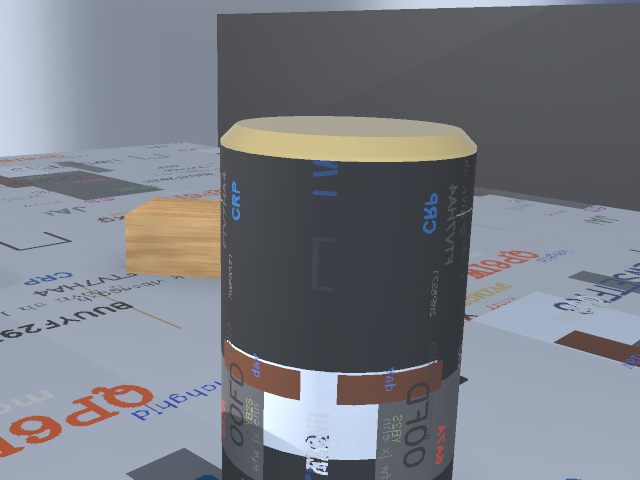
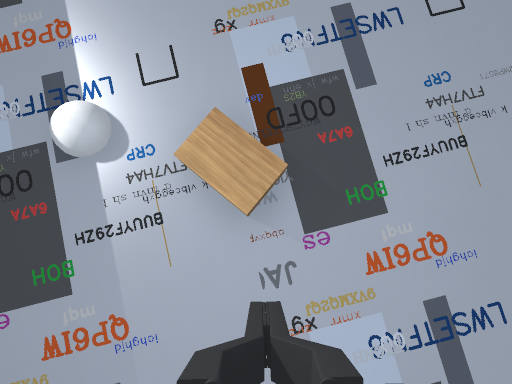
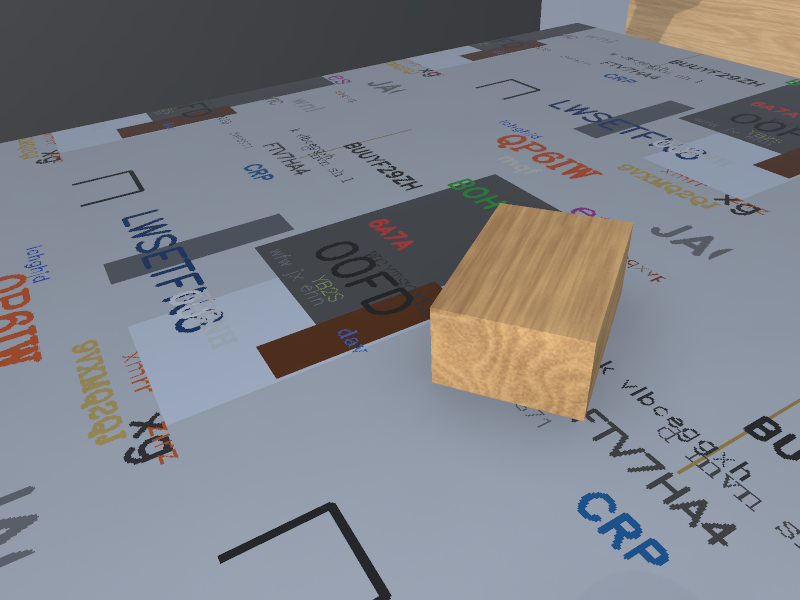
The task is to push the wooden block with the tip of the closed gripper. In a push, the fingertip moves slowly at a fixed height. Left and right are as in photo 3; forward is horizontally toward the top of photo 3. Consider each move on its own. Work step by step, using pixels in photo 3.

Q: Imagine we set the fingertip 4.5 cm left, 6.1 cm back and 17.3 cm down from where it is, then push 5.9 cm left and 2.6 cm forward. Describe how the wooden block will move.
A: Center of mass: (537, 299)
Path: (661, 321) to (518, 293)
Looking along the push, its line passes 2.0 cm right of the center of mass.
Pushing on the right turns it counterclockwise.
Answer: It slides, and turns counterclockwise by about 50° (seen from above).

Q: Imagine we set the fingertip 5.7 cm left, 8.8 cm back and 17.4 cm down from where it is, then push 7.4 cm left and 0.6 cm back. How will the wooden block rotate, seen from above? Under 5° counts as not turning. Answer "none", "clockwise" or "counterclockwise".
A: Center of mass: (537, 299)
Path: (651, 362) to (471, 379)
Looking along the push, its line passes 3.3 cm left of the center of mass.
Pushing on the left turns it clockwise.
Answer: clockwise

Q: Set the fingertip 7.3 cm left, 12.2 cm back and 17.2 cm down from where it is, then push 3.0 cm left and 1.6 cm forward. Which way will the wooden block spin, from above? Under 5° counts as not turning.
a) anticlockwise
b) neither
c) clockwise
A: Center of mass: (537, 299)
Path: (635, 421) to (545, 394)
Looking along the push, its line passes 4.4 cm left of the center of mass.
Pushing on the left turns it clockwise.
Answer: c

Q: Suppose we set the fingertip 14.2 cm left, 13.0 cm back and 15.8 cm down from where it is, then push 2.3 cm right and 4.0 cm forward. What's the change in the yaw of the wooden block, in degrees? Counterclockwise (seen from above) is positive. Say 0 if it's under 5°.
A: Center of mass: (537, 299)
Path: (449, 416) to (501, 341)
Looking along the push, its line passes 0.1 cm left of the center of mass.
That leaves almost no lever to turn it.
Answer: 0
